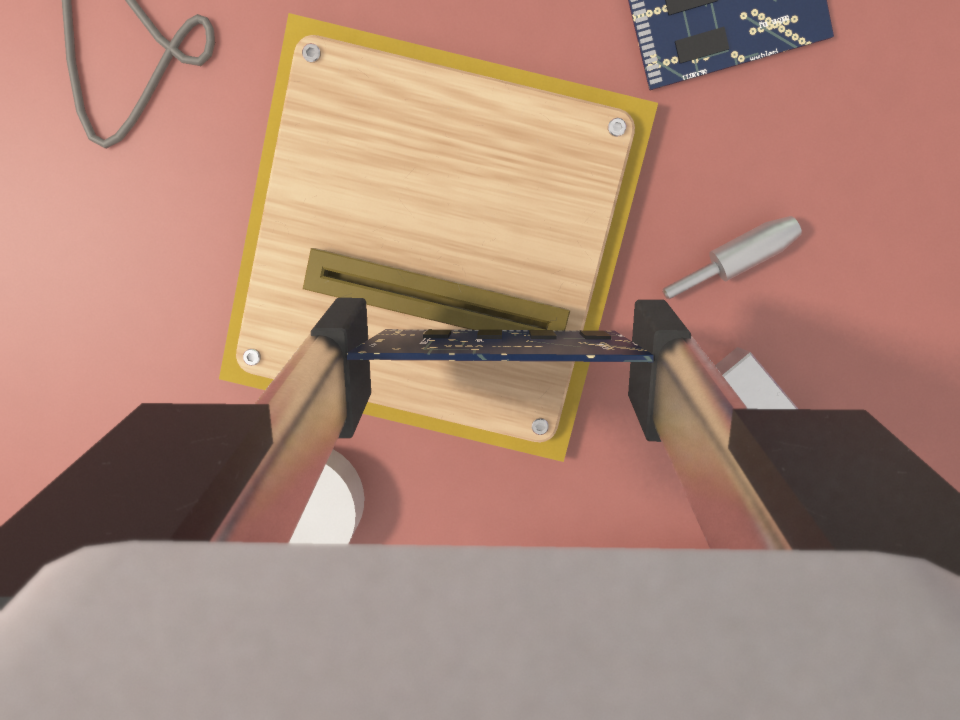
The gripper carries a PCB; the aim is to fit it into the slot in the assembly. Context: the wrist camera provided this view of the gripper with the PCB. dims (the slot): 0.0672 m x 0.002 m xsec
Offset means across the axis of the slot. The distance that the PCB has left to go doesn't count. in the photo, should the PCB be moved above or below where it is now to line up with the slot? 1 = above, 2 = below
1

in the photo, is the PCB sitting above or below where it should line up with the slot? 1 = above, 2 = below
2

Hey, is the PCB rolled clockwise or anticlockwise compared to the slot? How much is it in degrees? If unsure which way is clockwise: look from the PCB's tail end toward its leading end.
13 degrees anticlockwise

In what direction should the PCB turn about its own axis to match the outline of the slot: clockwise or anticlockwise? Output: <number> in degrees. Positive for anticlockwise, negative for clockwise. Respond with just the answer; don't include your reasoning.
-13
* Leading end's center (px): (499, 332)
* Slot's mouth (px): (435, 299)
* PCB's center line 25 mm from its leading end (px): (499, 342)
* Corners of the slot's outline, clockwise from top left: (327, 270), (545, 323), (544, 329), (325, 276)
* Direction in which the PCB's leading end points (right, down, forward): [0.03, -0.14, 0.99]

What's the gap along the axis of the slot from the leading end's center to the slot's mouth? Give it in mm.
Hard to tell from nearly end-on: about 0 to 5 mm. A look from the side would settle it.
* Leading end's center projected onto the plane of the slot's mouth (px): (499, 332)
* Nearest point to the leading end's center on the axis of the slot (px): (435, 300)
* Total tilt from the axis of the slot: 0 degrees
